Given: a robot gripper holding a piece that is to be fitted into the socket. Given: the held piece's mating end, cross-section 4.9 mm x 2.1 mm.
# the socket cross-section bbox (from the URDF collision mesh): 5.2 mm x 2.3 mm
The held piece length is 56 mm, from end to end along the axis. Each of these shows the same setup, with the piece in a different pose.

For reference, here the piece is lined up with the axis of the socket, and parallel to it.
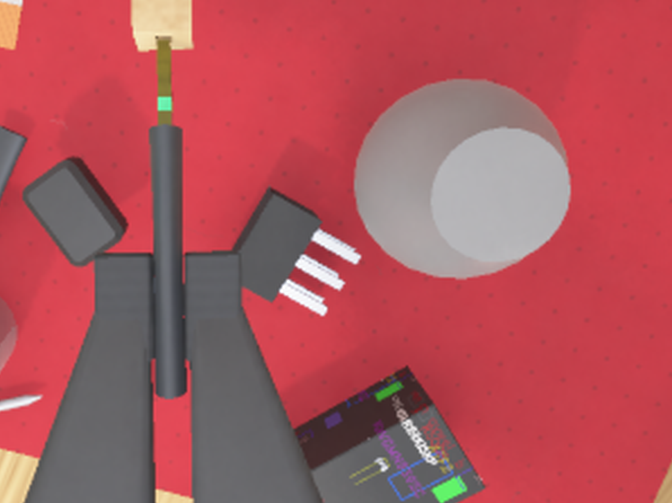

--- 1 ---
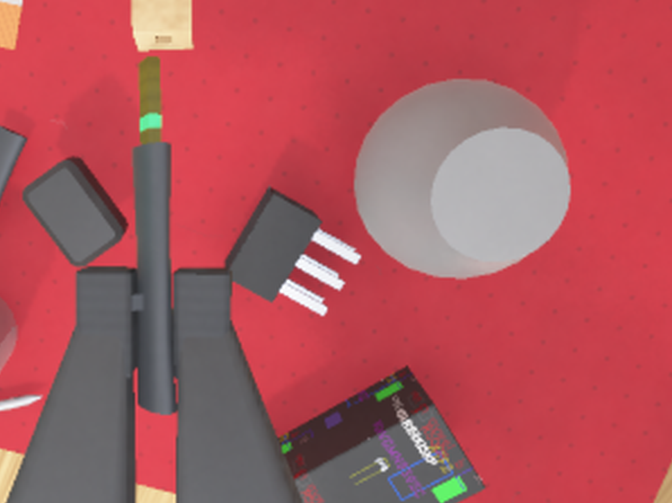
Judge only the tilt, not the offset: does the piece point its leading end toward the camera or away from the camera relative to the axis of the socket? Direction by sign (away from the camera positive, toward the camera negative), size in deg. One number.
0.0

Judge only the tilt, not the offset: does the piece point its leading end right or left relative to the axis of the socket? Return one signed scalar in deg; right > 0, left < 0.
0.0

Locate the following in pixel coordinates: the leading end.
(149, 60)
